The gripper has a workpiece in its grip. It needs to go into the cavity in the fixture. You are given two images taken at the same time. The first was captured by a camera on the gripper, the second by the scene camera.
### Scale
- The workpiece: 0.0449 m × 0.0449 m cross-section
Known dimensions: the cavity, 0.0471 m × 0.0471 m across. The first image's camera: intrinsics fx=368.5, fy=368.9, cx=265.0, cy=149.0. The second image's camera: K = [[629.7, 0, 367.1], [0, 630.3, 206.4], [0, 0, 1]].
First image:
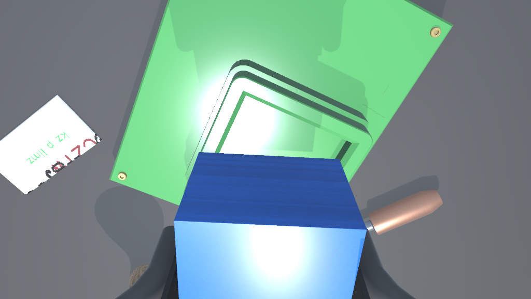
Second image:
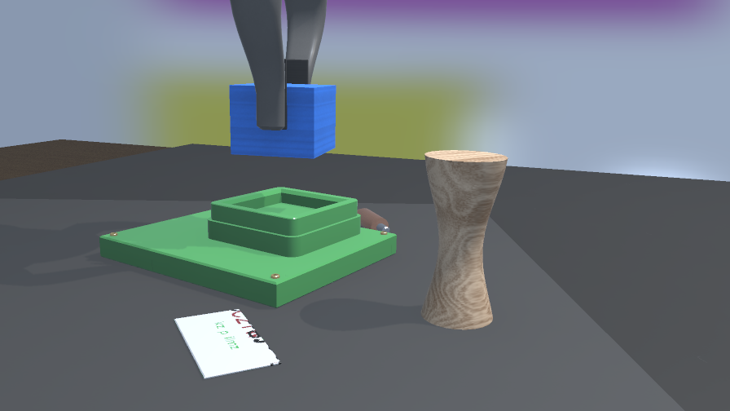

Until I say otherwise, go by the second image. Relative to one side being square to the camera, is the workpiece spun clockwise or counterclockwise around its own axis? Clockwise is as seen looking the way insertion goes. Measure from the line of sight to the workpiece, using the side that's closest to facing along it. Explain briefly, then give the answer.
Across its leading end, its midline runs from [247, 148] to [325, 152]
Square to the camera, that would run from [244, 150] to [326, 151]
So it's rolled about 18° clockwise
Answer: Clockwise

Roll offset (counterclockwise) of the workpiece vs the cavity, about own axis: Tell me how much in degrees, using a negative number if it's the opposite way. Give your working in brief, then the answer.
Across its leading end, its midline runs from [247, 148] to [325, 152]
Matched to the cavity, that would run from [255, 147] to [318, 154]
So it's rolled about 22° counterclockwise
Answer: 22

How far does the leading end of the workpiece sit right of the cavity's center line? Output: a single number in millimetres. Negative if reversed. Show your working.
Leading end at [285, 150], cavity at [285, 200]
Gap along the axis ≈ 29.0 mm
Pushed straight in, it lands at [285, 202]
Its miss has a component of 0.1 px right
Scale that way ≈ 1.79 px/mm
Offset = 0.1 / 1.79 = 0.1 mm
Answer: 0.1

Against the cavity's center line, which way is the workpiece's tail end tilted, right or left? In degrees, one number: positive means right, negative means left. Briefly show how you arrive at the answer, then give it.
Leading end at [285, 150]
10 mm back along its center line: [285, 132]
If it were straight, that would be at [285, 132]
The difference has a component of 0.0 px left
At about 1.85 px/mm, that's 0.0 / 1.85 = 0.0 mm
Its tail end leans asin(0.0 / 10) = 0° that way
Answer: 0

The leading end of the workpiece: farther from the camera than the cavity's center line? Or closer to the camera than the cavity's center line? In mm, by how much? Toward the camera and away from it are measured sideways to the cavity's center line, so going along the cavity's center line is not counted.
Closer, 4.0 mm

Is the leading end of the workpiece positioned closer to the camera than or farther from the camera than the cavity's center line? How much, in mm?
Closer, 4.0 mm

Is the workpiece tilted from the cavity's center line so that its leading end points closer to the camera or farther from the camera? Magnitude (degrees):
0°

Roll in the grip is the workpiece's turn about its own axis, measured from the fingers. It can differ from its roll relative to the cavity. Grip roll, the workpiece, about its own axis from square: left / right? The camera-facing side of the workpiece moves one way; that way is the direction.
Left
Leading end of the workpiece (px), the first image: [265, 213]
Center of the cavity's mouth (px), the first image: [274, 169]
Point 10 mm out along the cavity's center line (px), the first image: [275, 182]
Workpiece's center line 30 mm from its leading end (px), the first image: [265, 278]
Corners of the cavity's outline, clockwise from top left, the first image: [245, 97], [352, 145], [298, 230], [201, 192]
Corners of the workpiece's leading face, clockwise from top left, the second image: [230, 154], [261, 144], [335, 147], [313, 158]
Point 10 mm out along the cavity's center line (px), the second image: [285, 183]
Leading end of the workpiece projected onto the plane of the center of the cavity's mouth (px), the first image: [265, 171]

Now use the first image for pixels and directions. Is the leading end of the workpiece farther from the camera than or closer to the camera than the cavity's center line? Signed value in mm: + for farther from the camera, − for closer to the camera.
1.0

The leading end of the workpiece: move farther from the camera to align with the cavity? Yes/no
No

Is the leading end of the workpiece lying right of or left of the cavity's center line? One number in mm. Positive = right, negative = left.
-3.9

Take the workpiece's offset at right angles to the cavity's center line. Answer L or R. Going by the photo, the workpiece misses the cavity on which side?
L
